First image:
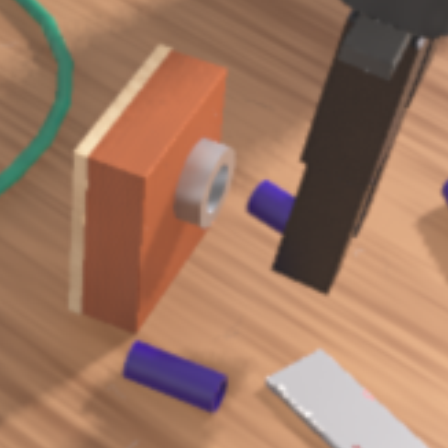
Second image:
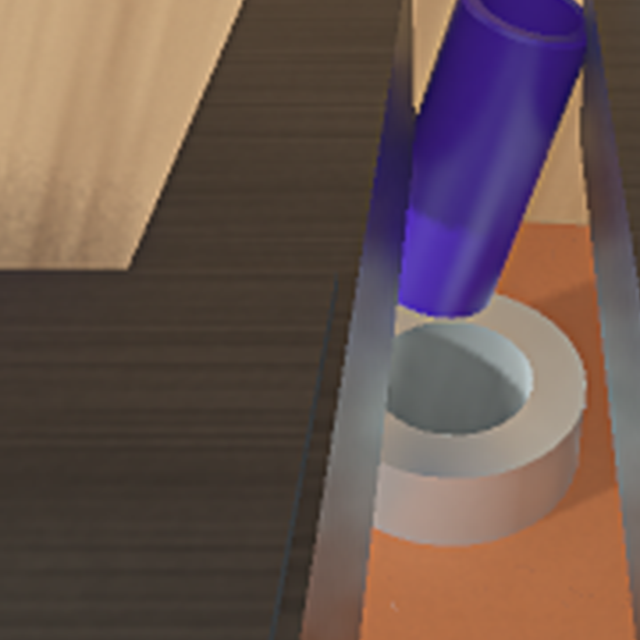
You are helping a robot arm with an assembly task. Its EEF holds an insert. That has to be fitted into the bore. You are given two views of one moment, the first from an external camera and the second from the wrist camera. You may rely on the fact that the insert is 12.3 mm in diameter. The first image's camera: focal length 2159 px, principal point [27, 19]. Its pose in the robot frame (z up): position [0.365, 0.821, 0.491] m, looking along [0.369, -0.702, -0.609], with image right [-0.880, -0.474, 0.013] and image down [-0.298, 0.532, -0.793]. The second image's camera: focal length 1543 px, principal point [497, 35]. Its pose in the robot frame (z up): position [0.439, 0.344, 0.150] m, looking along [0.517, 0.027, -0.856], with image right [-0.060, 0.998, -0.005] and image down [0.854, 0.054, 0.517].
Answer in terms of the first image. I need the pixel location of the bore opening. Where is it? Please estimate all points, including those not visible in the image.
[217, 188]
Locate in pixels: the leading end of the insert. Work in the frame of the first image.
[258, 196]
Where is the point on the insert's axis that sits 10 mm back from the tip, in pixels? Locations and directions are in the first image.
[283, 213]
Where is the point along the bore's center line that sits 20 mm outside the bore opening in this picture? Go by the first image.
[276, 209]
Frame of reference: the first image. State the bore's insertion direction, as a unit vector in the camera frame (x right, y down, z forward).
[-0.88, -0.30, 0.37]
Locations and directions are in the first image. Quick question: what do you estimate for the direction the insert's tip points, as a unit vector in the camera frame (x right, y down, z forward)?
[-0.74, -0.46, 0.50]
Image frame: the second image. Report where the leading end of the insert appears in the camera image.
[431, 274]
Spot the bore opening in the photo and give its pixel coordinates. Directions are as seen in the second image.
[452, 375]
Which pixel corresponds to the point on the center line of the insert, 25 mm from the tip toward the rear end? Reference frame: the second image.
[511, 53]
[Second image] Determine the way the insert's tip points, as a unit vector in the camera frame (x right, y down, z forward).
[-0.30, 0.84, 0.45]
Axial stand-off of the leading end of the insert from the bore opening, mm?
12.6 mm
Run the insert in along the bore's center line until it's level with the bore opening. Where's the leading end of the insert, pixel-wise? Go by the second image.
[426, 374]
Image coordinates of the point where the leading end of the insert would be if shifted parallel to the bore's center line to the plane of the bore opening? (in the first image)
[221, 183]
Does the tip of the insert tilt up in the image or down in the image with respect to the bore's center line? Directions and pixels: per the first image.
up
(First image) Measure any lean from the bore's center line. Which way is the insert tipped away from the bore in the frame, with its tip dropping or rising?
rising
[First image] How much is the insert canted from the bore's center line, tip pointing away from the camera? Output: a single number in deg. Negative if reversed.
+8
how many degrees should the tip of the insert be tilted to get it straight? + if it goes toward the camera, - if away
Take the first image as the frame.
+8°
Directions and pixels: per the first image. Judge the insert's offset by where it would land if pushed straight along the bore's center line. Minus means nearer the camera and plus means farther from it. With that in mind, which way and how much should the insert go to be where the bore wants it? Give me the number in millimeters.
-1.9 mm
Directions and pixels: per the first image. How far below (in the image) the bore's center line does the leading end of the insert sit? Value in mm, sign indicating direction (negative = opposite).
-1.7
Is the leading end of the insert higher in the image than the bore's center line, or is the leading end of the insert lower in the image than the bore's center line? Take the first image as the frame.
higher
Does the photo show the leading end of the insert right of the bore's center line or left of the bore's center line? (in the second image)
left
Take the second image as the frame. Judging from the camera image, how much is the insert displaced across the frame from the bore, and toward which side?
2.6 mm toward the left
